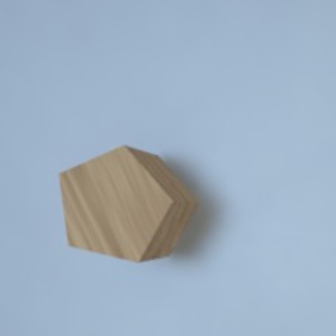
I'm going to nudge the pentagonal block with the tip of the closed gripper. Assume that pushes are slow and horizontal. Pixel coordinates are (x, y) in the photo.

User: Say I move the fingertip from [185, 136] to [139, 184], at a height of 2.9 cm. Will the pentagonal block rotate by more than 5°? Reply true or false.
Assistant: false
